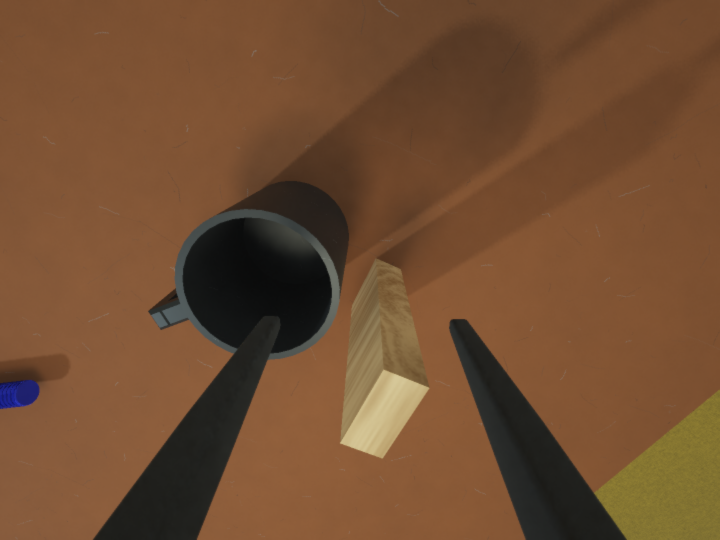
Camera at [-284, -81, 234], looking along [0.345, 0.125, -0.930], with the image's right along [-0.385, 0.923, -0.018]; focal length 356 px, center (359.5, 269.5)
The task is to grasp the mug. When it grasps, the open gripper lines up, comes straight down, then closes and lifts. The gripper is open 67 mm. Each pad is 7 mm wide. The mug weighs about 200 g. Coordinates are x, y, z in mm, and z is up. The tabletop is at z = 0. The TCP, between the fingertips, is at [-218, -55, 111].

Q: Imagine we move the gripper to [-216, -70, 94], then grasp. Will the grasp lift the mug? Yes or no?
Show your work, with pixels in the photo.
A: Open fingertips: [253, 294] and [407, 296]
Their height above the table: 94 mm
Way in: clear.
Between the pads: nothing. They close 6 mm short of it.
Answer: No

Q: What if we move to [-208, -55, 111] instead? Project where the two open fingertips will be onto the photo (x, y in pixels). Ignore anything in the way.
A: [272, 342] and [437, 344]

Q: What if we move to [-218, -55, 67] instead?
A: [299, 279] and [431, 281]

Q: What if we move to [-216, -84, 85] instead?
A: [230, 274] and [377, 276]

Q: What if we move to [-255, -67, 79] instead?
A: [295, 208] and [447, 210]

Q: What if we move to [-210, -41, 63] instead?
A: [319, 297] and [445, 299]

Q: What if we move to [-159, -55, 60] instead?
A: [268, 360] and [382, 362]

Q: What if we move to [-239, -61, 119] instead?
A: [274, 278] and [466, 281]

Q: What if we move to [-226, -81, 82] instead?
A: [244, 257] and [391, 259]
